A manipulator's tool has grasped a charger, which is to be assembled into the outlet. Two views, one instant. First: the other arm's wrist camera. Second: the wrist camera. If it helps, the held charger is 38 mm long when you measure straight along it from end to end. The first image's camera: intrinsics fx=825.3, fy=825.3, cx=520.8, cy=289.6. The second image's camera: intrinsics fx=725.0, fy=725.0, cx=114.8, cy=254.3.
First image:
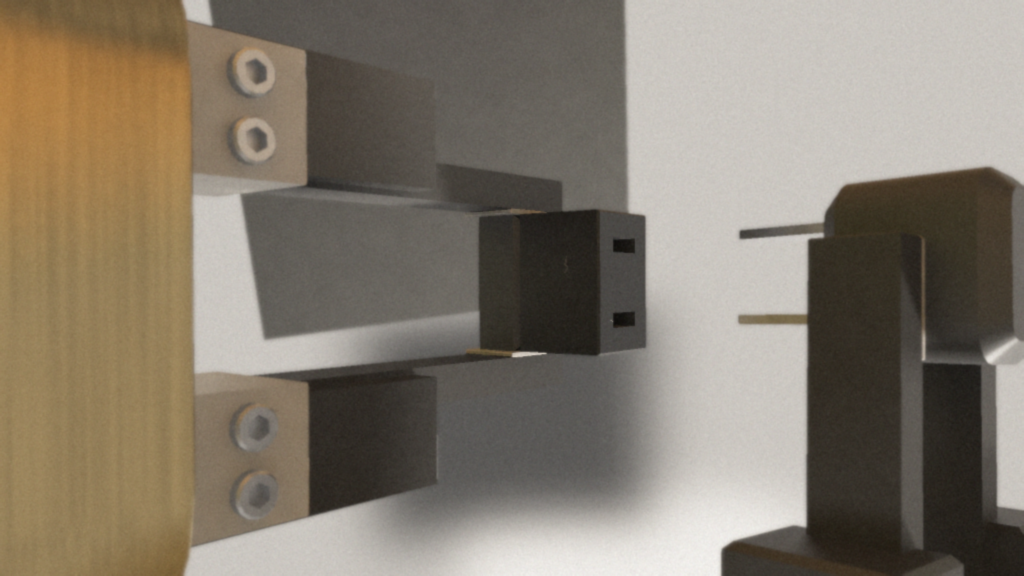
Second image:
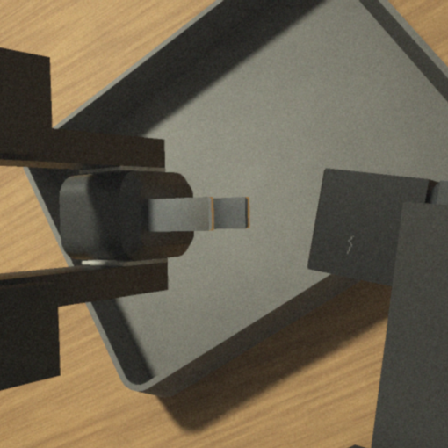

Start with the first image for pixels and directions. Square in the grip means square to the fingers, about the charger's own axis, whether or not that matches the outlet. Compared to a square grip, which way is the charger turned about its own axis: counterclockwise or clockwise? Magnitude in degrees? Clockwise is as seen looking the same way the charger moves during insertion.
0.0°
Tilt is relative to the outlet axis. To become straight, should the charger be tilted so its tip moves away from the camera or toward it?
It should be tilted so its tip moves toward the camera.
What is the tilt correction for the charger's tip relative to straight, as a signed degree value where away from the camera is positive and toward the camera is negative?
-9.4°
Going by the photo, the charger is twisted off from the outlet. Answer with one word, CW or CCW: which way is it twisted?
CW
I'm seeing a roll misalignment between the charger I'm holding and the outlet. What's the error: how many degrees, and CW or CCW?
4.4° CW
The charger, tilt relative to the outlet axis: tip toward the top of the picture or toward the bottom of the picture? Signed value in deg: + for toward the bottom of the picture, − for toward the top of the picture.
+1.8
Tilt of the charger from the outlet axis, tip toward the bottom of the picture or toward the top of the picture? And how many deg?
1.8° down
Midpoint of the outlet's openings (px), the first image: [624, 282]
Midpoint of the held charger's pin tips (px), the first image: [748, 278]
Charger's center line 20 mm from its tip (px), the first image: [879, 273]
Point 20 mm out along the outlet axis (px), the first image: [735, 281]
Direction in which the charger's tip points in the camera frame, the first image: [-0.68, 0.03, 0.73]
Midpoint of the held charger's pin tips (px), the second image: [231, 213]
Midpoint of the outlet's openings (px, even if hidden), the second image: [344, 222]
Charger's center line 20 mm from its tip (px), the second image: [150, 215]
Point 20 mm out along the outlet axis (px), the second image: [243, 206]
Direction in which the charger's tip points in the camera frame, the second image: [0.75, 0.01, -0.67]
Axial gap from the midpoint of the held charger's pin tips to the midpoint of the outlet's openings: 22.7 mm
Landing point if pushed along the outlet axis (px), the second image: [344, 231]
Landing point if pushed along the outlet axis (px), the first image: [619, 279]
